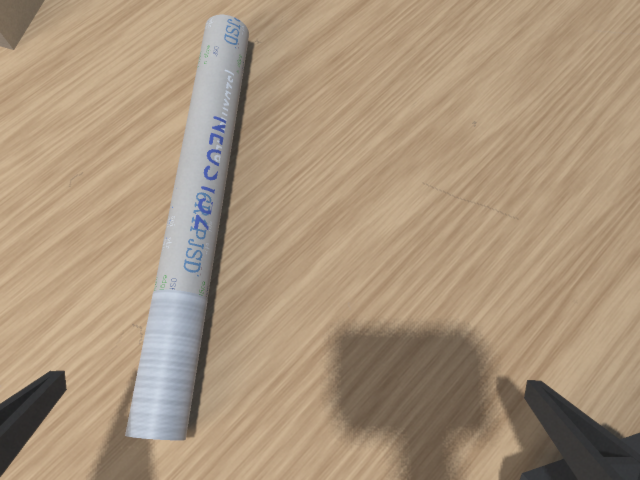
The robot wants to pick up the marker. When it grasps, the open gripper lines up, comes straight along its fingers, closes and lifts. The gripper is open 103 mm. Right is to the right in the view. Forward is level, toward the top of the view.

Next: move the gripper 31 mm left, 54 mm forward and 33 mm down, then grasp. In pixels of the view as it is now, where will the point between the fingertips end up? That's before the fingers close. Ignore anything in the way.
(205, 215)

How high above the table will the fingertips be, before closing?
9 mm

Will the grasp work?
Yes.

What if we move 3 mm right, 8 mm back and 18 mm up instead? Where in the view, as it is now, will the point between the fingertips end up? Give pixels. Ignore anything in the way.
(316, 425)

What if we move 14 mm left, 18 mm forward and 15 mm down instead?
(247, 318)

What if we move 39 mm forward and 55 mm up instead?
(303, 84)

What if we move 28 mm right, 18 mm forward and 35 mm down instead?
(390, 329)

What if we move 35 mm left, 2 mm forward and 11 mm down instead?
(153, 380)

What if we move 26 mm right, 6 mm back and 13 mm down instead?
(402, 411)

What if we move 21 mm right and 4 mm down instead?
(389, 385)

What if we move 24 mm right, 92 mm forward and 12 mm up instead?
(394, 18)
